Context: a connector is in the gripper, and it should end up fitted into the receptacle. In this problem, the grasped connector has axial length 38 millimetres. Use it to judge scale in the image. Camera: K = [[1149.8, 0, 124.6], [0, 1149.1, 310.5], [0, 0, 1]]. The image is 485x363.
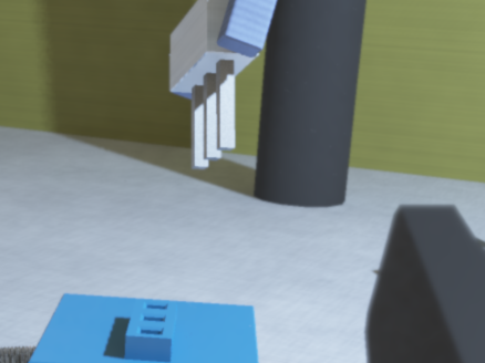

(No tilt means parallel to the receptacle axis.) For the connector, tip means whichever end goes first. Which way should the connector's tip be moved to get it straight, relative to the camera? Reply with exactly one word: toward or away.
away
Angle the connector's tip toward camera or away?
away
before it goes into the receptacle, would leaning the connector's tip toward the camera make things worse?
yes
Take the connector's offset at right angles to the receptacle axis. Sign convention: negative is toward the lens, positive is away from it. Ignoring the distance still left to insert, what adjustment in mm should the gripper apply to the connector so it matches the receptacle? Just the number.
2.8
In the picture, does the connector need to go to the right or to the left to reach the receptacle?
It needs to go to the left.
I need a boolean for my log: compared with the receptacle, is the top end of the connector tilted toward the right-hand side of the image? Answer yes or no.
no
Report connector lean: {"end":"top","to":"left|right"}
{"end":"top","to":"left"}
